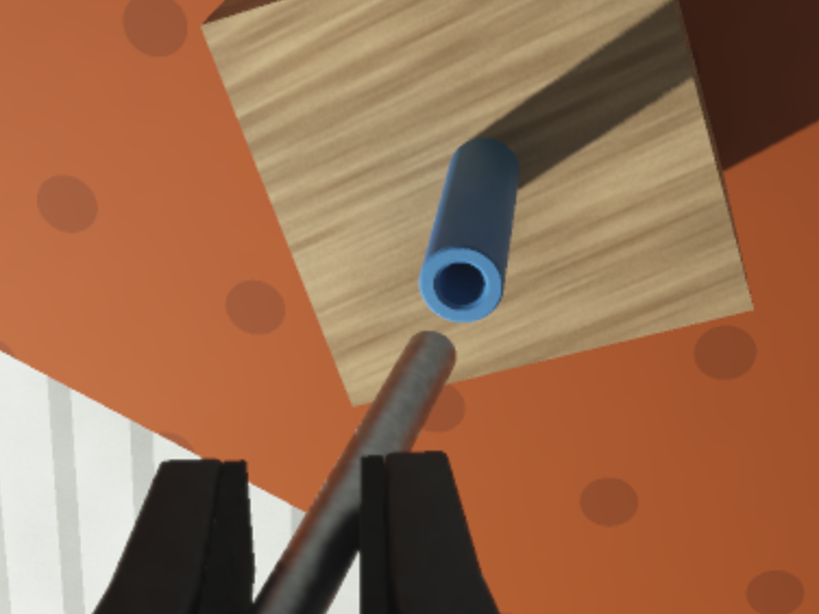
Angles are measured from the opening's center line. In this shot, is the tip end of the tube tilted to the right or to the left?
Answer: It's tilted to the right.

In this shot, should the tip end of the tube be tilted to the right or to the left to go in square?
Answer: It should be tilted to the left.

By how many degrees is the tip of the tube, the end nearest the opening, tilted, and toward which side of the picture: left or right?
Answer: 8° to the right

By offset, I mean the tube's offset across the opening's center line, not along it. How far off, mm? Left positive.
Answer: 2.1 mm

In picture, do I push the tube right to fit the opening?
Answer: Yes

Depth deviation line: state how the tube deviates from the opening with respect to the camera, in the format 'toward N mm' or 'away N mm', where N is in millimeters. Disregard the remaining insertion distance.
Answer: toward 9.0 mm

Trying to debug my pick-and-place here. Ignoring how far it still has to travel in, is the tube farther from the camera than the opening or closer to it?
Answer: Closer

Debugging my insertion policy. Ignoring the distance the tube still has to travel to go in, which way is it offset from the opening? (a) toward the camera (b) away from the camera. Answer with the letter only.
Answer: a
